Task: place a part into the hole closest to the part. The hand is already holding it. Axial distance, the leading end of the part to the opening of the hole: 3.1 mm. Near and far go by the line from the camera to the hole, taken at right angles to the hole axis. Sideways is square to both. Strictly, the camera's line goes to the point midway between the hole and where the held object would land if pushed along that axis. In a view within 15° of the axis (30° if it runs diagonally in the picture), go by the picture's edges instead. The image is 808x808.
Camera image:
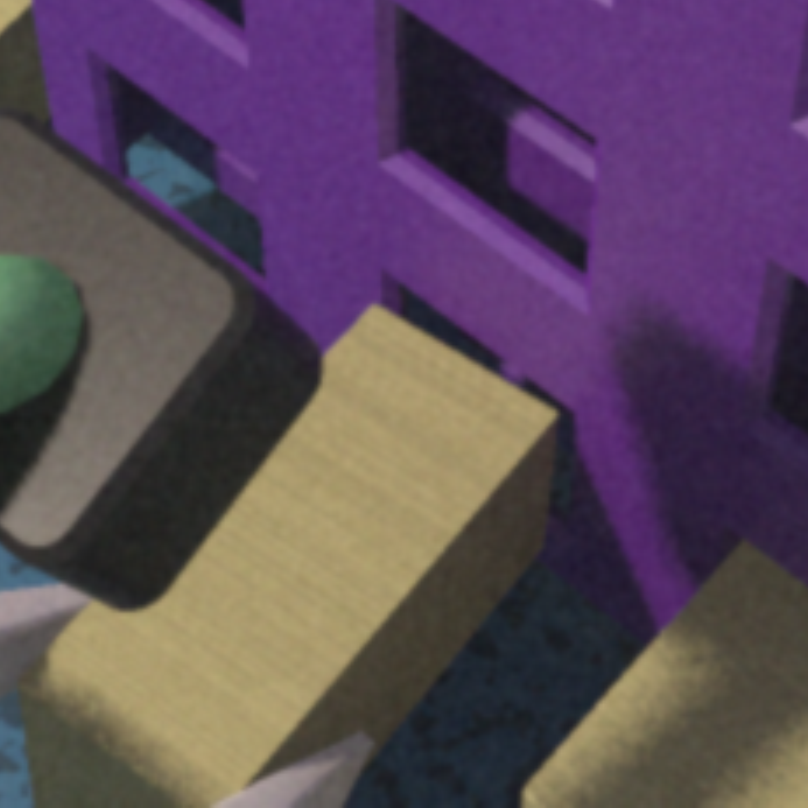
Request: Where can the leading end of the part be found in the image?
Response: (462, 423)
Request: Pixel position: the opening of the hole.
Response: (476, 410)
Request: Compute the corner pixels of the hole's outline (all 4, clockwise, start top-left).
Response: (391, 282), (568, 415), (559, 535), (393, 405)
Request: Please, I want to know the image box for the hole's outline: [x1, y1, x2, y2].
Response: [391, 282, 568, 535]
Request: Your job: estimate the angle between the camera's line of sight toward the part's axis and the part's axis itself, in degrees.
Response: 60
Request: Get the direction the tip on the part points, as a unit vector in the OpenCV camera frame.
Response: [0.57, -0.52, 0.63]
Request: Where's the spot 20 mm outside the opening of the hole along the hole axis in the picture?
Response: (381, 504)
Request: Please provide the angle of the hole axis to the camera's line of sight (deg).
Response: 66
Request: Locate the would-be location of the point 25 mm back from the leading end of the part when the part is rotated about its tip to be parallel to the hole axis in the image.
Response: (341, 543)
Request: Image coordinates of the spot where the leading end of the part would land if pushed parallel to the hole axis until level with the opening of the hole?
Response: (476, 409)
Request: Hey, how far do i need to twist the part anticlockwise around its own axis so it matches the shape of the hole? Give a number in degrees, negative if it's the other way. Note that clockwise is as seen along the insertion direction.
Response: -2
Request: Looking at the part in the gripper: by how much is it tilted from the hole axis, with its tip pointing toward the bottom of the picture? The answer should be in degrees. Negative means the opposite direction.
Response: -3
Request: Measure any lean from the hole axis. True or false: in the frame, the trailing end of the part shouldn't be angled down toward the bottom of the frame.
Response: True
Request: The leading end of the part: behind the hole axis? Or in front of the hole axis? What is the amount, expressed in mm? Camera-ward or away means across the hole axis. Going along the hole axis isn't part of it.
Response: 0.3 mm in front
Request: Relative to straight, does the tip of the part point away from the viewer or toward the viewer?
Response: away
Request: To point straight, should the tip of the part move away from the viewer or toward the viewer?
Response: toward
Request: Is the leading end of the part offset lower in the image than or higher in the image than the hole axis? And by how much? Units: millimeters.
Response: 0.1 mm higher
